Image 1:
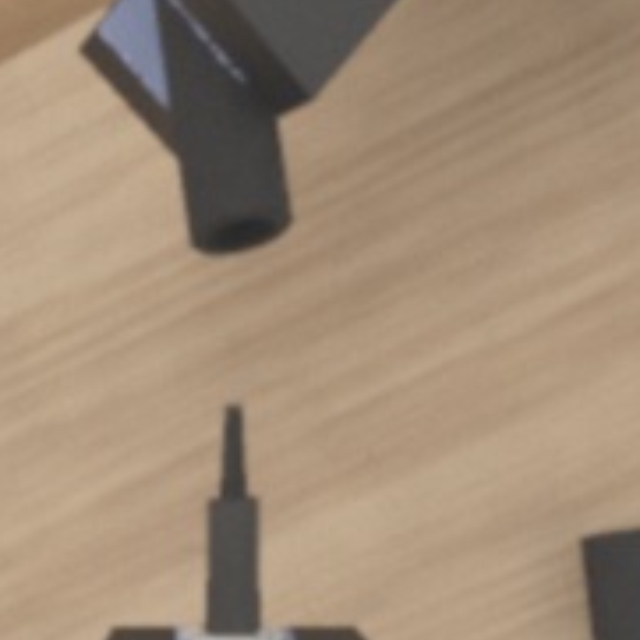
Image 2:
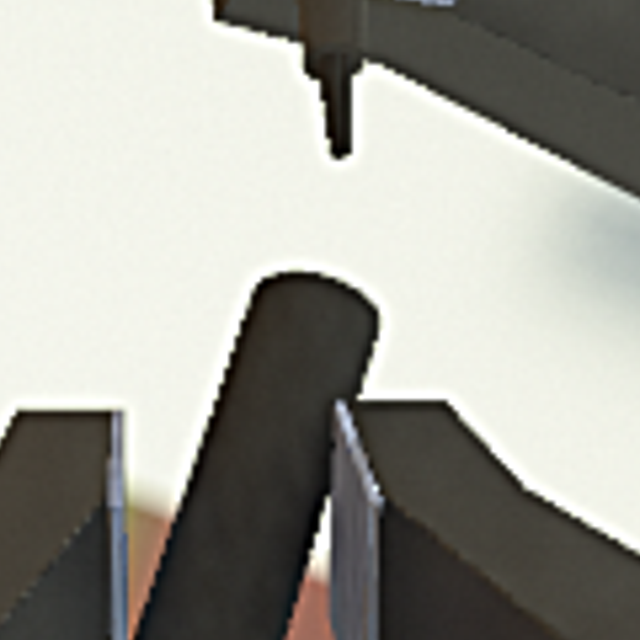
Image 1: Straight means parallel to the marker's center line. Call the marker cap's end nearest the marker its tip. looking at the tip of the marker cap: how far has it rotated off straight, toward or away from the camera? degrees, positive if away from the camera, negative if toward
-16°

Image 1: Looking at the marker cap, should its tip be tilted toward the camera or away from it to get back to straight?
away

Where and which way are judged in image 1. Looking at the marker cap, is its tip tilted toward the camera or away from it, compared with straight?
toward

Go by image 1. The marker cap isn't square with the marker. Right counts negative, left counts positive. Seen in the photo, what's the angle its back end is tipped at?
9°

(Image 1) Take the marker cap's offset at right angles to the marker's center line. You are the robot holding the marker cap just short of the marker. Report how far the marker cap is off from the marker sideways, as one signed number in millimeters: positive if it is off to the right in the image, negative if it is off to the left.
+0.7 mm

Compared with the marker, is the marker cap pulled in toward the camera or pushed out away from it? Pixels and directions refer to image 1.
Pushed out

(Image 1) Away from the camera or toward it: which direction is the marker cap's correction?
Toward the camera.
